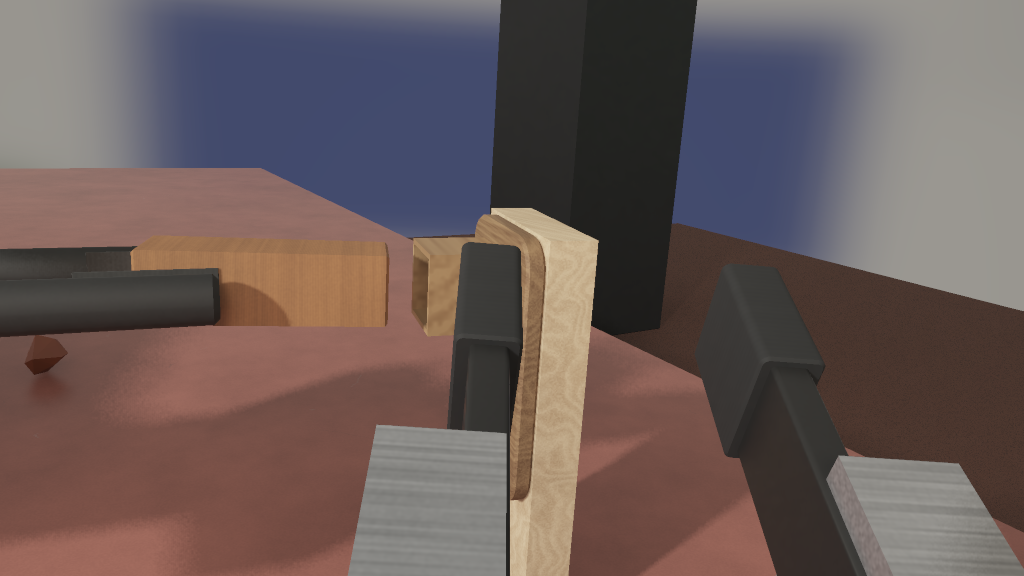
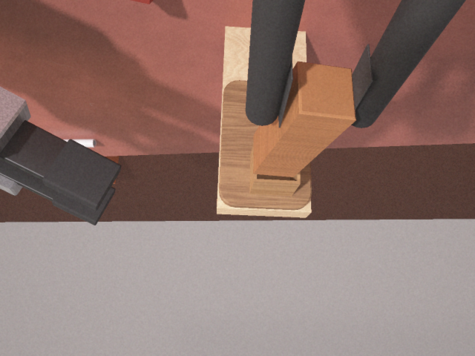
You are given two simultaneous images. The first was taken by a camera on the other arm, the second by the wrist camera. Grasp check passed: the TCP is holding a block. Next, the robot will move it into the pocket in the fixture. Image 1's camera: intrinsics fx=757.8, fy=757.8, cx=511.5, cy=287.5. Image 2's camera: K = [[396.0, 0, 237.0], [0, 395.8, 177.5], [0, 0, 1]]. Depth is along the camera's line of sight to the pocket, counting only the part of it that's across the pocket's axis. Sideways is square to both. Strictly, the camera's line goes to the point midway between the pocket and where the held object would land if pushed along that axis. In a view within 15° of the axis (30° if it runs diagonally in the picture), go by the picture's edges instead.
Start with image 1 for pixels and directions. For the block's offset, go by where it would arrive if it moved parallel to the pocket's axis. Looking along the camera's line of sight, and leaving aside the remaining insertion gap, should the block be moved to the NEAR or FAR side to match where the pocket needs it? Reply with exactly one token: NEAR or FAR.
FAR

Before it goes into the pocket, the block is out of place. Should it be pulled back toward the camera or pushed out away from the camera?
Pushed out

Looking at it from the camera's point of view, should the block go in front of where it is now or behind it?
behind

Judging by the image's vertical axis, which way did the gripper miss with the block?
Up

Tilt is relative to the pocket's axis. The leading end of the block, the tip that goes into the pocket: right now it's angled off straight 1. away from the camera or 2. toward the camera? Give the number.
2

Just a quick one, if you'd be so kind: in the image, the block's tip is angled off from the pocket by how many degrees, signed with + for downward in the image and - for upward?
+2°
